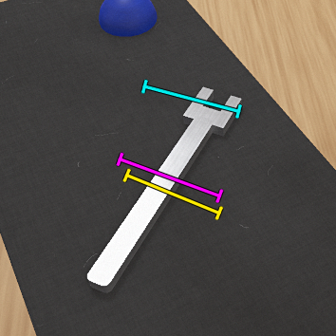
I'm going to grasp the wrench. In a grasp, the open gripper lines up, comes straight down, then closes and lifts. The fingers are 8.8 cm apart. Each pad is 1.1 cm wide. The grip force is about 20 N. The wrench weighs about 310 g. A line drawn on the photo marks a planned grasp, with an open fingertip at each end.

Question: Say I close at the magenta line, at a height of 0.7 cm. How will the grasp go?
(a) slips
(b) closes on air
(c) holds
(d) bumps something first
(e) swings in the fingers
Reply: c
